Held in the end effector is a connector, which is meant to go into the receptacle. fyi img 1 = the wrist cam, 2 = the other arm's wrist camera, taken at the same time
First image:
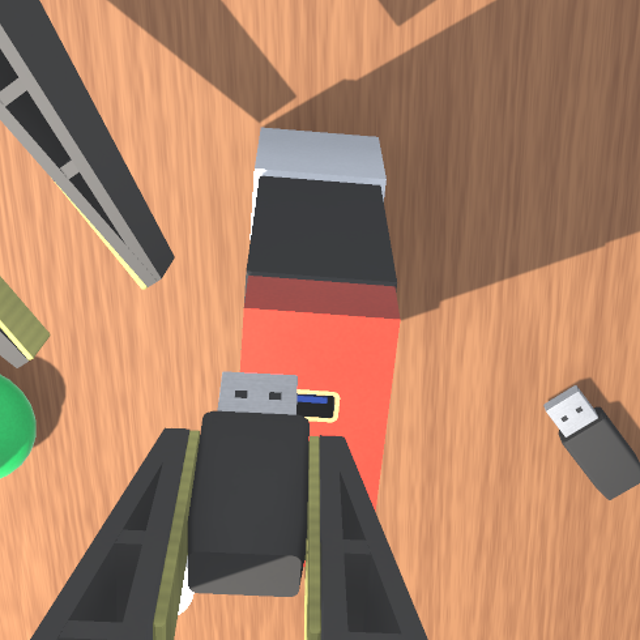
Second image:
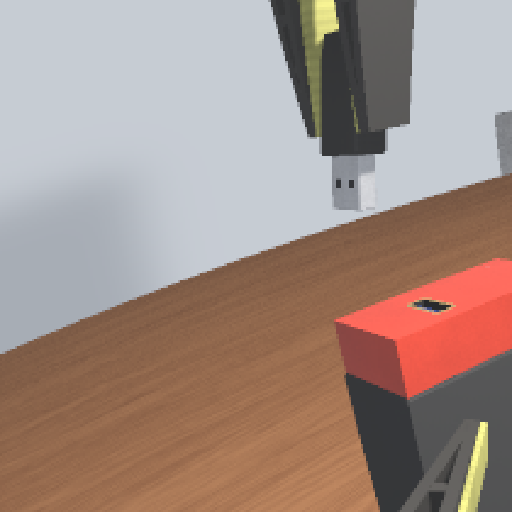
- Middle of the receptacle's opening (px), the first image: (302, 405)
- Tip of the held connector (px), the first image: (259, 383)
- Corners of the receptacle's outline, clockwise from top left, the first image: (270, 391), (335, 395), (333, 418), (269, 414)
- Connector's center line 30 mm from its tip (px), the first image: (248, 520)
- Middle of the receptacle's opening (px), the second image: (430, 305)
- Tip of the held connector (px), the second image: (354, 208)
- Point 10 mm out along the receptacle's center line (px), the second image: (424, 268)
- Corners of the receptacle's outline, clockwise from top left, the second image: (409, 305), (424, 299), (453, 306), (437, 312)
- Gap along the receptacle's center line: 31 mm
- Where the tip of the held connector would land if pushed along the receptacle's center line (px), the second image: (378, 340)
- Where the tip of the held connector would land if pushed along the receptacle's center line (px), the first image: (267, 299)
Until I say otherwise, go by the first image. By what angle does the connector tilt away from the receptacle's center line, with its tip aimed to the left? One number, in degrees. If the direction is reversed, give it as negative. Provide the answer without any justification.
0
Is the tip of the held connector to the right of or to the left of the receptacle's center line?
Left
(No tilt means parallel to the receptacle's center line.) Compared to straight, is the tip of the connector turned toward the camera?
Yes
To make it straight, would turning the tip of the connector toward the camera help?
No
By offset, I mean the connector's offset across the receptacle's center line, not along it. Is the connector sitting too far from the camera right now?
No
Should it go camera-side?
No.
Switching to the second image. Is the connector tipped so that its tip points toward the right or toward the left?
Its tip points toward the left.
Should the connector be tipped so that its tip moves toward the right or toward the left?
Its tip should move toward the right.
